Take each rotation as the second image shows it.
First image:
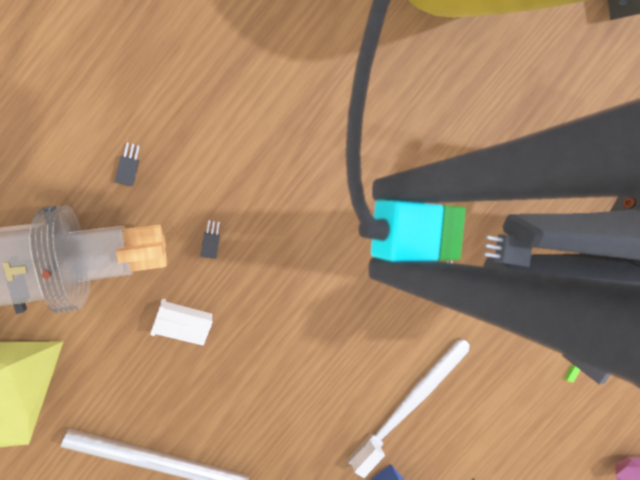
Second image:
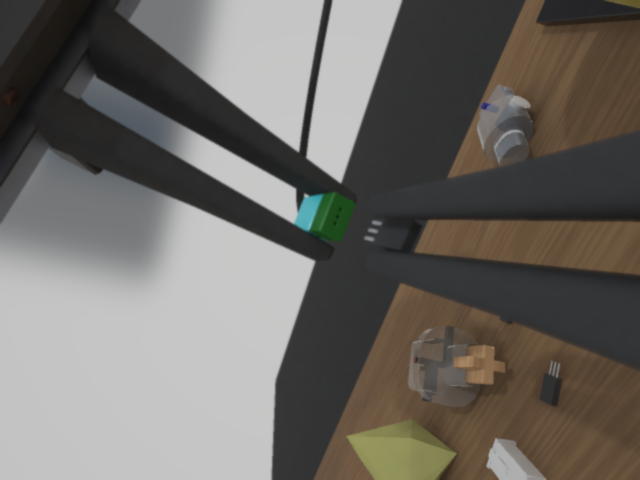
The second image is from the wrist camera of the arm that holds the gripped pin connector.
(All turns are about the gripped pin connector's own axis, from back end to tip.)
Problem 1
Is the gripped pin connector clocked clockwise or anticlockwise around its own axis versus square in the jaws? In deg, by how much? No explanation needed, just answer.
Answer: clockwise, 23°

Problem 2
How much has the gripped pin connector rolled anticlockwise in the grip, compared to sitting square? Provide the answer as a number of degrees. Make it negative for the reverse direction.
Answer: -23

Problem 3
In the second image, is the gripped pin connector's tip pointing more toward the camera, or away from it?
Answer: away
